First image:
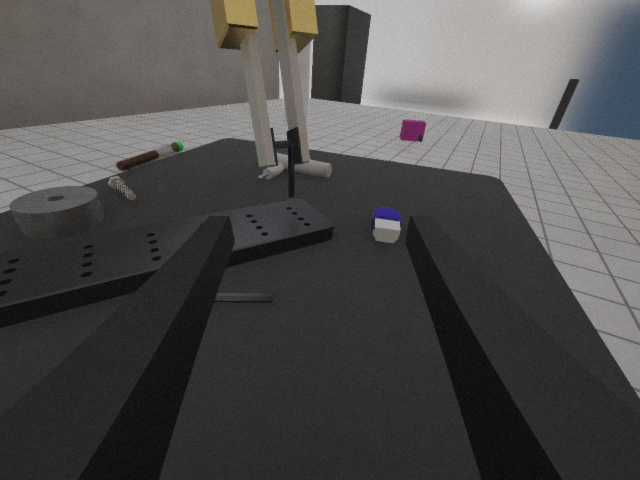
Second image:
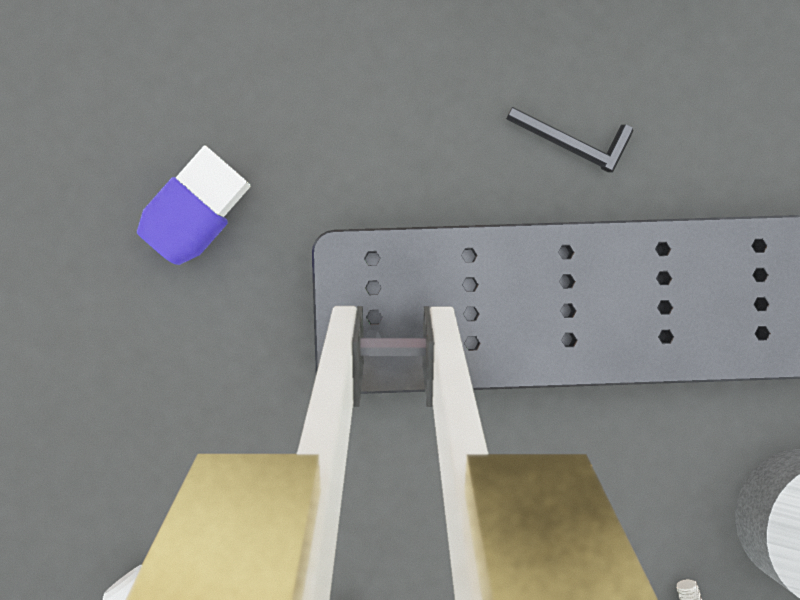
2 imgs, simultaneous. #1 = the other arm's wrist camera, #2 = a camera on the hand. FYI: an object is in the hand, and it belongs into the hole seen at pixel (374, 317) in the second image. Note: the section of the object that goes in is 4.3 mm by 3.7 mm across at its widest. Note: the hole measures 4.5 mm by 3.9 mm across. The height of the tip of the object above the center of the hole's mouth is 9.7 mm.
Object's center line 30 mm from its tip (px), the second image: (371, 345)
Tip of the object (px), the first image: (291, 196)
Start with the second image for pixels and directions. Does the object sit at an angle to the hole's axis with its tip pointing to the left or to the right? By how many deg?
Left, 1 deg
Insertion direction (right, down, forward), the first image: [-0.06, 0.86, 0.51]
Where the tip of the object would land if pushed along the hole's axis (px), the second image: (374, 334)
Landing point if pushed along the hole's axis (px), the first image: (291, 210)
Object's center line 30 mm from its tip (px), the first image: (291, 150)
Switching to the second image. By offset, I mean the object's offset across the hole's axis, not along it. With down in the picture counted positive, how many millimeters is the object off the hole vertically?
5.1 mm
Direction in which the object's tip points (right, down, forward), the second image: [-0.03, -0.01, 1.00]
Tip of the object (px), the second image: (373, 336)
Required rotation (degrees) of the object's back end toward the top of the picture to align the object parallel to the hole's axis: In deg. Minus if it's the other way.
1
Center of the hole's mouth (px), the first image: (294, 213)
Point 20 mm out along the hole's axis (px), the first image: (295, 184)
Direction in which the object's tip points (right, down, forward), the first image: [-0.04, 0.86, 0.51]
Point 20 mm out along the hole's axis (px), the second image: (371, 318)
